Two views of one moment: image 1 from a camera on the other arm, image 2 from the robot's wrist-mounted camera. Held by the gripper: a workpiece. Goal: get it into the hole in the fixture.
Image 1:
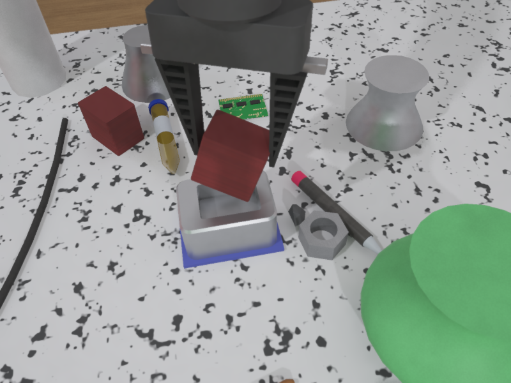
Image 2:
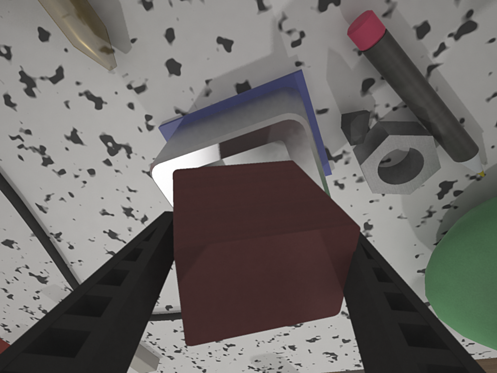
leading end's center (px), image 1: (225, 176)
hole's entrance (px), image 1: (228, 197)
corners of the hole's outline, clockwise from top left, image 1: (196, 185), (253, 176), (261, 209), (200, 219)
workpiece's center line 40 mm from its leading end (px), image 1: (240, 135)
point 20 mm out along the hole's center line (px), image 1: (225, 179)
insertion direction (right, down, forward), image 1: [0.03, 0.64, 0.77]
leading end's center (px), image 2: (236, 204)
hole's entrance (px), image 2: (245, 188)
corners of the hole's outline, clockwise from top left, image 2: (182, 172), (282, 138), (306, 203), (216, 227)
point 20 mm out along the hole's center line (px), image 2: (241, 219)
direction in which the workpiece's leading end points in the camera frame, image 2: [-0.24, -0.45, 0.86]
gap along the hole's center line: 17 mm
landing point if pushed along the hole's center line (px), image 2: (241, 178)
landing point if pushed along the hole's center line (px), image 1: (227, 191)

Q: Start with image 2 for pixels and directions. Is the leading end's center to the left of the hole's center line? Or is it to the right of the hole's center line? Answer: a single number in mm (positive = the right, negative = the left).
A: -2

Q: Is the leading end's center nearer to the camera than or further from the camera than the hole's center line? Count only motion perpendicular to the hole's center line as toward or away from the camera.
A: nearer

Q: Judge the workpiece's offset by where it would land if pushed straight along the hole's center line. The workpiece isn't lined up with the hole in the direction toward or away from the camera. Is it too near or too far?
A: Too near

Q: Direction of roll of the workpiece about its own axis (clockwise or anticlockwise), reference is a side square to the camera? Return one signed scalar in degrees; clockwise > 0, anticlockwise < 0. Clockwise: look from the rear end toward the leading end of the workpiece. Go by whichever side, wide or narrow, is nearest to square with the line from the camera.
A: 19.0

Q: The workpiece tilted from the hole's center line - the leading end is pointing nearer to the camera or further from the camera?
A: further

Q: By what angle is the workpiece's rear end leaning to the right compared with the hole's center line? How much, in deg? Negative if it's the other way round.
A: 16.9

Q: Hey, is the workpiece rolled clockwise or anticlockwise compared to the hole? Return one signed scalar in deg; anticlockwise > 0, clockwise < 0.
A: -24.2
